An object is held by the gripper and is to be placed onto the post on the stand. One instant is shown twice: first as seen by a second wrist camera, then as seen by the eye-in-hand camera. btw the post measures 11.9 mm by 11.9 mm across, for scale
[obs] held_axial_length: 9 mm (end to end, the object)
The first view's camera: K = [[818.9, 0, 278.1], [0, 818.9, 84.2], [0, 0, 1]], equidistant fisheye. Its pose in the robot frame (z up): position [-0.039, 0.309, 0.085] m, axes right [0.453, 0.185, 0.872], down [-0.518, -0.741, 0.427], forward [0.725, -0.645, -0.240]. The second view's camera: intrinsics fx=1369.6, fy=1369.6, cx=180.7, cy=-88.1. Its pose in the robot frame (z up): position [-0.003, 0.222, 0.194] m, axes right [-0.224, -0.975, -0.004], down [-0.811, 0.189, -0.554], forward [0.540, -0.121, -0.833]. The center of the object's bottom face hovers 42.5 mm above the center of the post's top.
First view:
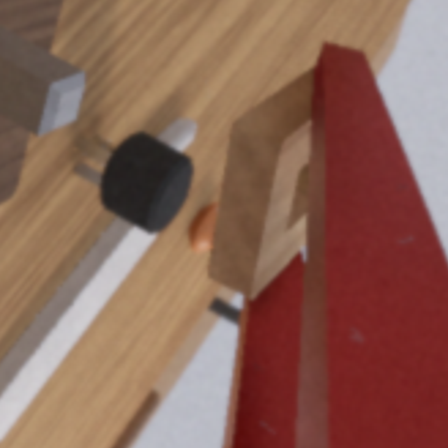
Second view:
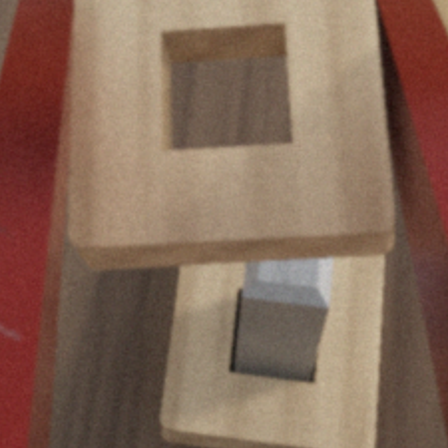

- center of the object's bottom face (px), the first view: (265, 166)
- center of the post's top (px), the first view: (68, 107)
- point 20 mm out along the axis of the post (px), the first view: (149, 152)
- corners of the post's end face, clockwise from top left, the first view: (61, 94), (84, 85), (75, 119), (52, 130)
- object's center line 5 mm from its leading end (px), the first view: (289, 177)
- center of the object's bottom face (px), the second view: (232, 116)
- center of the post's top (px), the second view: (290, 255)
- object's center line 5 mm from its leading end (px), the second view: (228, 99)
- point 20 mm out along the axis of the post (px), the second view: (300, 199)
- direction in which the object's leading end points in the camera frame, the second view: [0.12, 0.48, 0.87]
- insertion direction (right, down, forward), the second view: [0.00, 0.55, 0.83]
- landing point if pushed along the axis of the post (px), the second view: (224, 249)
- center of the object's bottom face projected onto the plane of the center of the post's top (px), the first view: (78, 68)
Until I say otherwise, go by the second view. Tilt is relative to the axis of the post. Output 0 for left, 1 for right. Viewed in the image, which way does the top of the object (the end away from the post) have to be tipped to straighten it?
1
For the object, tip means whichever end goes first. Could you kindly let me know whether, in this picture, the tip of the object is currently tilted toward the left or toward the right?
The tip is tilted toward the right.
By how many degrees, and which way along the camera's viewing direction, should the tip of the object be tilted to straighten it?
5.6° toward the camera
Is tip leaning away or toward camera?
away
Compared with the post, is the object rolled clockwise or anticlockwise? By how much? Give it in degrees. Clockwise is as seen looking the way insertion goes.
anticlockwise, 8.2°
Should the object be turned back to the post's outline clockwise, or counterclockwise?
clockwise
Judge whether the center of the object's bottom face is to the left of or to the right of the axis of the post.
left
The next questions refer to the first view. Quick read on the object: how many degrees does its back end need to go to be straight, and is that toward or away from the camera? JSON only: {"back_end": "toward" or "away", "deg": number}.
{"back_end": "away", "deg": 7.8}
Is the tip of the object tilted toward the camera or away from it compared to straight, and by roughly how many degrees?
Away from the camera, 7.8°
